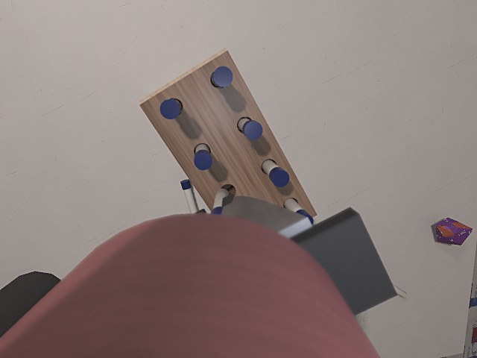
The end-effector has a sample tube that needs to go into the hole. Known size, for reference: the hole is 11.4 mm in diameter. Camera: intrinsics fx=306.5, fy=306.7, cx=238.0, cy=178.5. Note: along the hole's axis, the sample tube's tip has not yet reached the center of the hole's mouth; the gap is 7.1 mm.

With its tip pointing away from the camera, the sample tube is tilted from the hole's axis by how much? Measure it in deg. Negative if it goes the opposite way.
6
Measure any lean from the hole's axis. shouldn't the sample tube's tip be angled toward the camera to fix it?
yes
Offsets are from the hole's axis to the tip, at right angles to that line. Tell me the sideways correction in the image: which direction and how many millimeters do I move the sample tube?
Right, 4.3 mm
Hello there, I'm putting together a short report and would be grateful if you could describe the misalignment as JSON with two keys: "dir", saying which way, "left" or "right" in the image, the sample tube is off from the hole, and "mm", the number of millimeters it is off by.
{"dir": "left", "mm": 4.3}
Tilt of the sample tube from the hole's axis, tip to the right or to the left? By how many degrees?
5° right
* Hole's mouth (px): [228, 191]
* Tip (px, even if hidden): [222, 194]
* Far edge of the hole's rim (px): [230, 199]
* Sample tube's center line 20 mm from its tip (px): [221, 202]
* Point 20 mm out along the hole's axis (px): [231, 201]
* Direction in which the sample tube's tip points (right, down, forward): [-0.03, -0.19, 0.98]
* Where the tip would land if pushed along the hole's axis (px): [221, 191]
